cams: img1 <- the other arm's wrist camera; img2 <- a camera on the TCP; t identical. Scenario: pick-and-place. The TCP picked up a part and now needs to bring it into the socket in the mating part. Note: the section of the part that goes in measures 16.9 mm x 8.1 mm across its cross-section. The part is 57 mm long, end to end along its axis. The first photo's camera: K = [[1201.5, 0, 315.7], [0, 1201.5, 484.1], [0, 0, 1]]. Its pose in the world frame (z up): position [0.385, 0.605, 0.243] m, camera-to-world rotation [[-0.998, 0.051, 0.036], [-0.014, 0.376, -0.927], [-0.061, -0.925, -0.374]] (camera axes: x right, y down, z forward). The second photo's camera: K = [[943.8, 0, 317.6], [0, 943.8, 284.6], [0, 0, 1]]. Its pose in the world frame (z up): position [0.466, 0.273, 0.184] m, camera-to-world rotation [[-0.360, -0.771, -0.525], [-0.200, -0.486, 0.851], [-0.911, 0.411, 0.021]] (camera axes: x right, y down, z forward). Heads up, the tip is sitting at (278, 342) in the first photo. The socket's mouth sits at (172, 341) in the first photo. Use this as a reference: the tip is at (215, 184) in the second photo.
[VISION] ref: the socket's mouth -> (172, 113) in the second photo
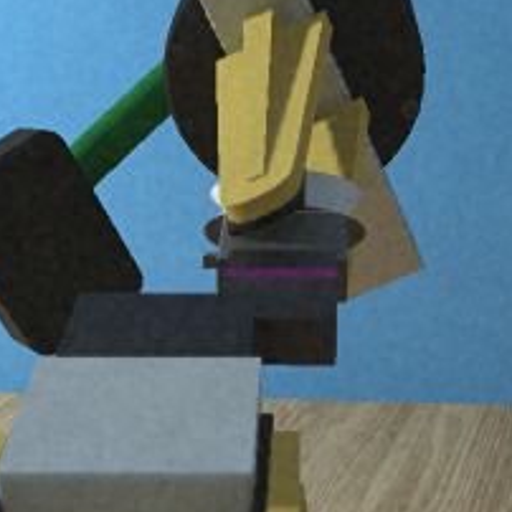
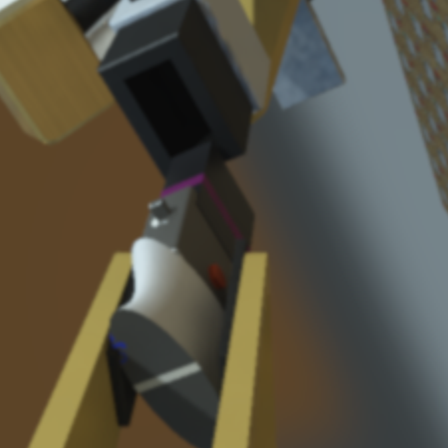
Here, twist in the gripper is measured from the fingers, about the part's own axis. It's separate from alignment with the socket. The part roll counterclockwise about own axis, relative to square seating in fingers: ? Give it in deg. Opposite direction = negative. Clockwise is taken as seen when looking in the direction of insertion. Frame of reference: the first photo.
25.1
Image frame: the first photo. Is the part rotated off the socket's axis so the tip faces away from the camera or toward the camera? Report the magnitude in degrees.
0.0 degrees
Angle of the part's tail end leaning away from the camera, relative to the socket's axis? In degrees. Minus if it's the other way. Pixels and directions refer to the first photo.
0.0
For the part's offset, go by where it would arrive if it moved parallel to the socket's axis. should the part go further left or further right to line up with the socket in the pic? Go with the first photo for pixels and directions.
further left
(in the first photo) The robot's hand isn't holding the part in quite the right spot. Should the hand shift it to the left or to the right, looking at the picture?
It should shift it to the left.
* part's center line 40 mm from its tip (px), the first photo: (284, 231)
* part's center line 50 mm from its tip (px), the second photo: (179, 353)
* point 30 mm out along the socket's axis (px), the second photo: (145, 196)
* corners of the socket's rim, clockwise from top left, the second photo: (122, 79), (170, 58), (220, 146), (175, 166)
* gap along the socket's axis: 0.2 mm
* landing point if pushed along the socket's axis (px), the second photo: (215, 184)
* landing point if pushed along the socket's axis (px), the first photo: (278, 342)
